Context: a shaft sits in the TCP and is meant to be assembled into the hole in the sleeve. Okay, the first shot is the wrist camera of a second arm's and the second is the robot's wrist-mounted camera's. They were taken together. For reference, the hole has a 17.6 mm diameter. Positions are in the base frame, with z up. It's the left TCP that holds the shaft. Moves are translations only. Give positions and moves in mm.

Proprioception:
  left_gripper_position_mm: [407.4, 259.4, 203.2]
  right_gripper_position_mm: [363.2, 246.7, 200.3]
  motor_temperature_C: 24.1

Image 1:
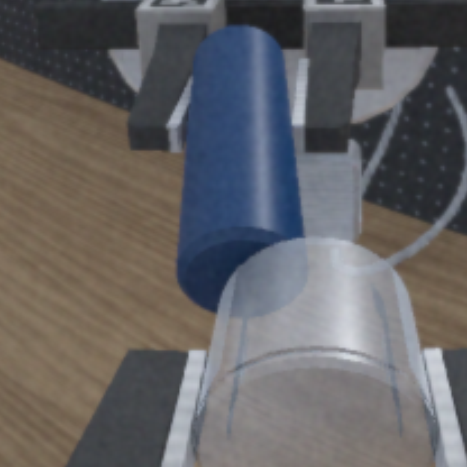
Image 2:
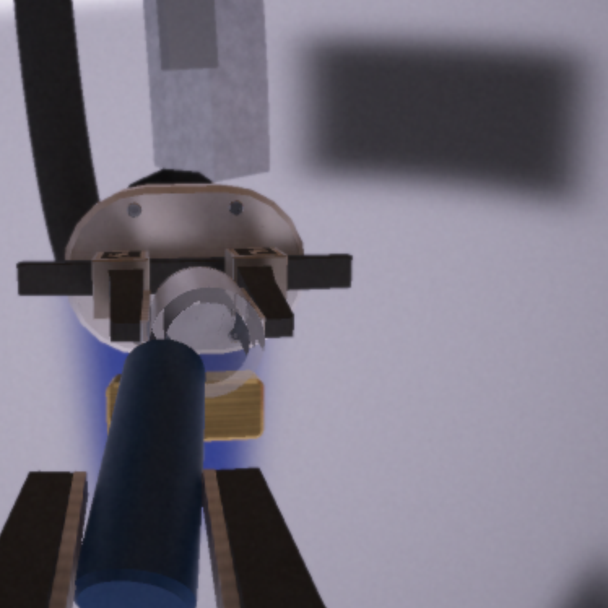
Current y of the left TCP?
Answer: 259.4
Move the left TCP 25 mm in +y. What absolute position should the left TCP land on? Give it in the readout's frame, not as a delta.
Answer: [407.4, 284.4, 203.2]
